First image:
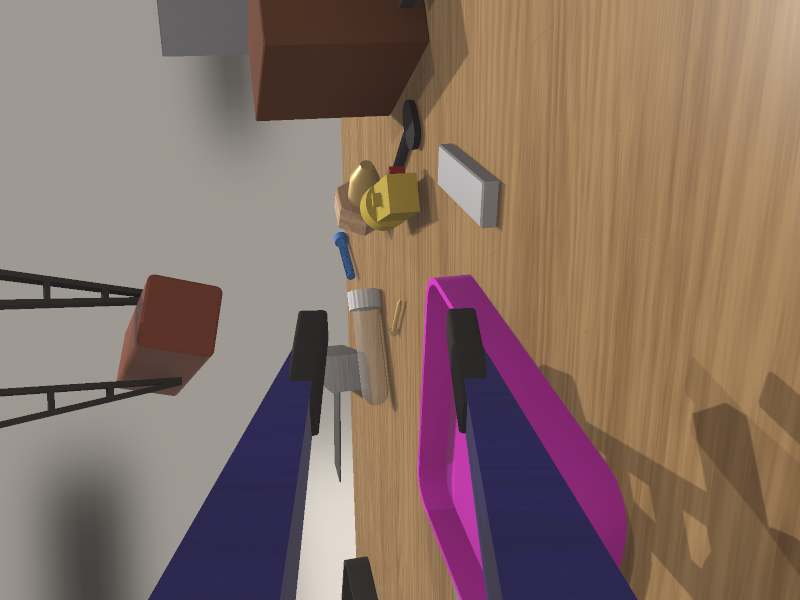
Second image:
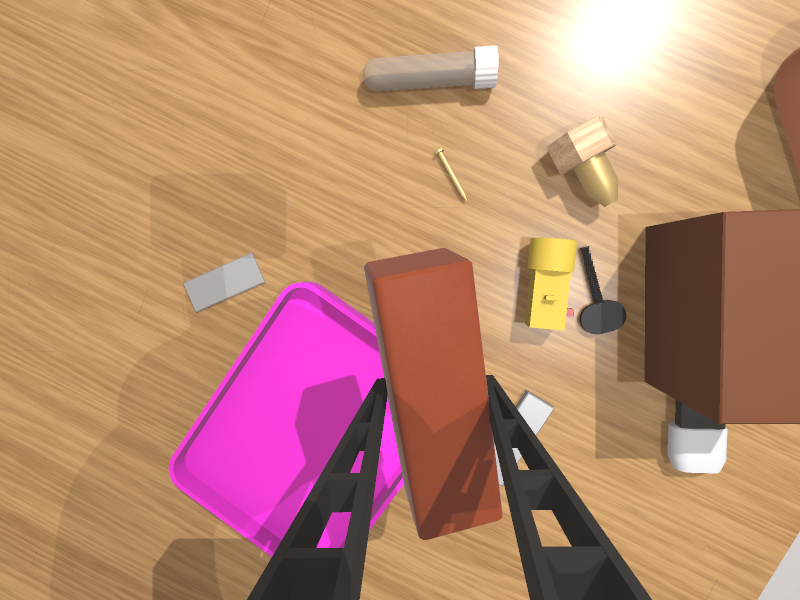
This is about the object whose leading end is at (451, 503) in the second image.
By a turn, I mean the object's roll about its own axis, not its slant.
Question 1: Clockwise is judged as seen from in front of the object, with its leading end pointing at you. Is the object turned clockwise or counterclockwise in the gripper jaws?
clockwise

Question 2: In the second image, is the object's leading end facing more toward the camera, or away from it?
away
